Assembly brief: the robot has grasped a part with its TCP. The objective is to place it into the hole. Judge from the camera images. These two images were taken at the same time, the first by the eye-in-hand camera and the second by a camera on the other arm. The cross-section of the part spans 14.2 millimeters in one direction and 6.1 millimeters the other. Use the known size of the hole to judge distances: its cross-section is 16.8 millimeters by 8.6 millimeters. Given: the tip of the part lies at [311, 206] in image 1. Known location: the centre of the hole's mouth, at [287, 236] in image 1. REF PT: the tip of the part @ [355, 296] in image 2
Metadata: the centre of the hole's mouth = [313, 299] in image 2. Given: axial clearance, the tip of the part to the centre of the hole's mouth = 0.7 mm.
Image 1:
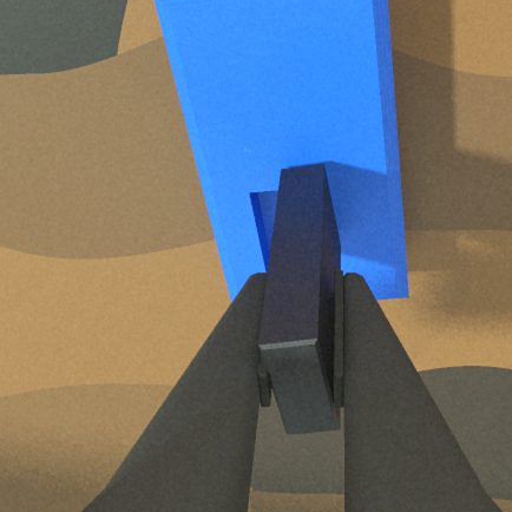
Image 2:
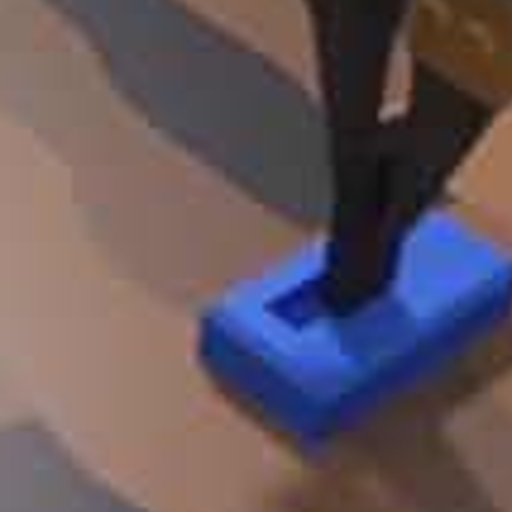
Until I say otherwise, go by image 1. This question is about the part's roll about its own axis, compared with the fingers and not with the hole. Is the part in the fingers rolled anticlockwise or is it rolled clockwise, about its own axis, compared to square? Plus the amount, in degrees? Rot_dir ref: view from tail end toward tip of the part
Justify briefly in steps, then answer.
Across its tip, its midline runs from [291, 209] to [332, 203]
Square in the fingers, that would run from [290, 206] to [333, 206]
So it's rolled about 9° anticlockwise
So: 9° anticlockwise

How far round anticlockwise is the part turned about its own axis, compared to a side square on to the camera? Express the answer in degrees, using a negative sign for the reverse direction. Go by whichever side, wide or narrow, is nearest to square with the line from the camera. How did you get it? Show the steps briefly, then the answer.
Across its tip, its midline runs from [291, 209] to [332, 203]
Square to the camera, that would run from [290, 205] to [333, 207]
So it's rolled about 13° anticlockwise
So: +13

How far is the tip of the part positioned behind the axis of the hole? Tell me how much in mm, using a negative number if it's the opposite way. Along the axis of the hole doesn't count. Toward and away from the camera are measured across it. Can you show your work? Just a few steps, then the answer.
Image 1: tip at [311, 206], hole at [287, 236]
Image 2: tip at [355, 296], hole at [313, 299]
Let g be the gap along the axis, d the offset away from image 1's camera, and s the offset to the right in image 1
s ≈ 3.2 mm
In image 1 it looks -4.7 mm out along the axis: 0.61 g + 0.8 d - 0.02 s = -4.7
In image 2 it looks 1.8 mm out along the axis: 0.75 g - 0.45 d - 0.48 s = 1.8
Solving: g = 0.7 mm, d = -6.3 mm
So: -6.3

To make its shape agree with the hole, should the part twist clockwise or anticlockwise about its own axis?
clockwise
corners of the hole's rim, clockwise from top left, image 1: [248, 192], [308, 187], [322, 277], [267, 281]
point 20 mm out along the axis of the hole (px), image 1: [277, 331]
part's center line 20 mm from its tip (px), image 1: [306, 299]
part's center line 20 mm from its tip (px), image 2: [374, 206]
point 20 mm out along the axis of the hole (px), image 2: [330, 209]
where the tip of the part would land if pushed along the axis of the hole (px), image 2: [354, 299]
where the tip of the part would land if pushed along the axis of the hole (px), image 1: [312, 203]

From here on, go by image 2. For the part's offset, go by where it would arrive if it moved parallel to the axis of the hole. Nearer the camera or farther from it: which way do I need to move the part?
Nearer the camera.
